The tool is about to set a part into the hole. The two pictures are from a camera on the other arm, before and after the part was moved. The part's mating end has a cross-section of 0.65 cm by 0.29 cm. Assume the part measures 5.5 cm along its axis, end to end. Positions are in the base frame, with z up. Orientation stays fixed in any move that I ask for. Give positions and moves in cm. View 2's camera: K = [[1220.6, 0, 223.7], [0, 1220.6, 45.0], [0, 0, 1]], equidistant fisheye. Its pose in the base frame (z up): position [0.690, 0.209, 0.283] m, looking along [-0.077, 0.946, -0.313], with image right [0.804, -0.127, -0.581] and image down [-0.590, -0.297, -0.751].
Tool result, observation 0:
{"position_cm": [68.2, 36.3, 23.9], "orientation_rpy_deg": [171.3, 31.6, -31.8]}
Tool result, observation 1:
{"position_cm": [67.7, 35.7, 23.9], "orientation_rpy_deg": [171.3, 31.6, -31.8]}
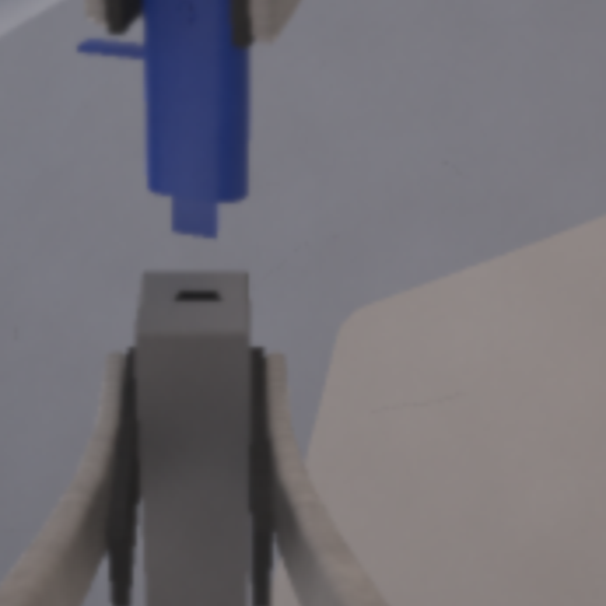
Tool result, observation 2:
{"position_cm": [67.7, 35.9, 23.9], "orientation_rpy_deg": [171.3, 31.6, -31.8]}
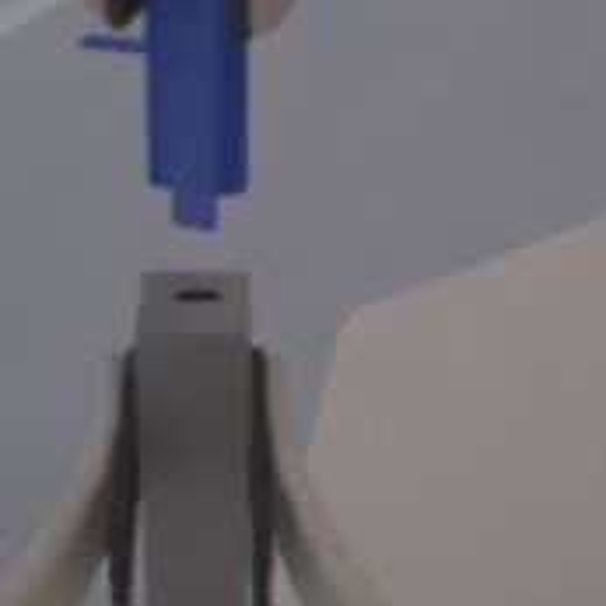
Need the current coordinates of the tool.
[67.7, 35.9, 23.9]
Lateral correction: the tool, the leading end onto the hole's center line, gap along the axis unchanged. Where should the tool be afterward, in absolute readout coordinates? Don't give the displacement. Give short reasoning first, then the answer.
Now at [67.7, 35.9, 23.9]
Move by [0.0, -0.2, 0.0]
x: 67.7 + 0.0 = 67.7
y: 35.9 - 0.2 = 35.7
z: 23.9 + 0.0 = 23.9
=> [67.7, 35.7, 23.9]
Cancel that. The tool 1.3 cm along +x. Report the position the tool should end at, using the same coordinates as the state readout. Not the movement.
[69.0, 35.9, 23.9]
